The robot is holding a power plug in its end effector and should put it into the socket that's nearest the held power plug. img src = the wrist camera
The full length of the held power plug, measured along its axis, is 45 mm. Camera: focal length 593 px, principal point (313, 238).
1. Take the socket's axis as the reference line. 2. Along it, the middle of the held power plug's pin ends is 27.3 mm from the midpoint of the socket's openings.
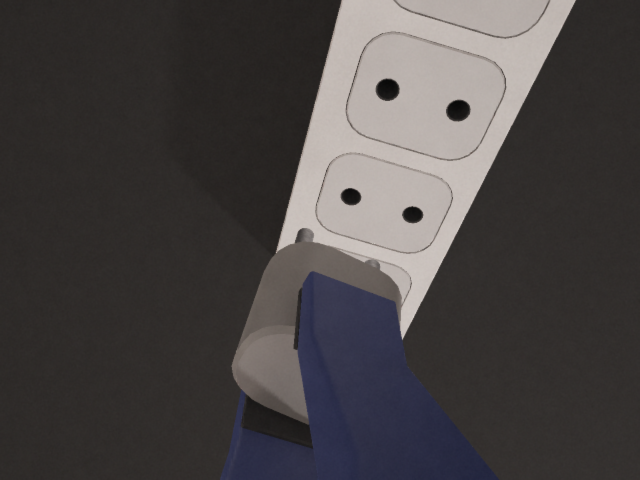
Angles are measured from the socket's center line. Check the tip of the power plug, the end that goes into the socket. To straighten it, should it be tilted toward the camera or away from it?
Toward the camera

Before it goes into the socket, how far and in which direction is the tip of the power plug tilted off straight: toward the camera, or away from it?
2° away from the camera

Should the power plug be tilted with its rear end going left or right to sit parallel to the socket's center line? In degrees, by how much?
0 degrees

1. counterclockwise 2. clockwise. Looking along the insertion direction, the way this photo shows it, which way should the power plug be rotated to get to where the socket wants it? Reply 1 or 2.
1

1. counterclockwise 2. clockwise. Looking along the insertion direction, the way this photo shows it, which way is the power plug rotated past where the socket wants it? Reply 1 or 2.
2

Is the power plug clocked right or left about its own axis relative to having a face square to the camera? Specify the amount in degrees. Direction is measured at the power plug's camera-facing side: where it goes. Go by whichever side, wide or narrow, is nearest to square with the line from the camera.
right, 18 degrees

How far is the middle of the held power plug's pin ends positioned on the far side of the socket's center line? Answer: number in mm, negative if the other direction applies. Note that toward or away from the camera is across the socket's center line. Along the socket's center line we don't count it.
-3.6

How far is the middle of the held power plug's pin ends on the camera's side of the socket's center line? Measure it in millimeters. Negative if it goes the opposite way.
3.6

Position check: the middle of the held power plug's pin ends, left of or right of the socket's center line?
left

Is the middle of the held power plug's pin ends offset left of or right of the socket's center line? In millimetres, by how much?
left, 9.6 mm
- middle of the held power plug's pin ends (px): (339, 249)
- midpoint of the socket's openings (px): (381, 205)
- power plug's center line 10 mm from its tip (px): (334, 273)
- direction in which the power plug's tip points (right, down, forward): [0.15, -0.58, 0.80]
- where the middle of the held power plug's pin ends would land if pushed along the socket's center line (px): (351, 190)
